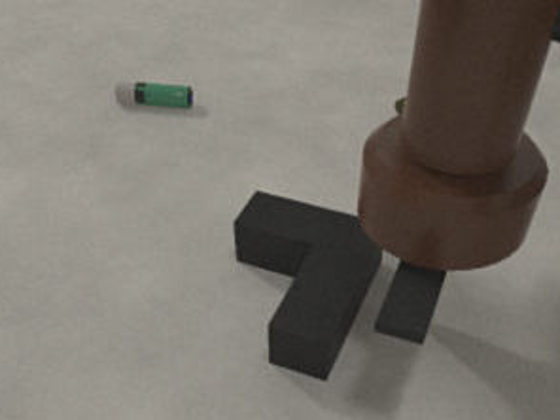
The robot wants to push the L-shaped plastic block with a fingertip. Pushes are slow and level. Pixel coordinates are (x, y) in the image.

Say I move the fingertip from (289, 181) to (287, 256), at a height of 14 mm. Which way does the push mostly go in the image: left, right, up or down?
down

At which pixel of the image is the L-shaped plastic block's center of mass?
(313, 271)

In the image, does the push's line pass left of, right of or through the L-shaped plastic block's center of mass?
Left of it

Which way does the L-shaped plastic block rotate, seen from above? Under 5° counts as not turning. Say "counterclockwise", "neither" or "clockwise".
counterclockwise
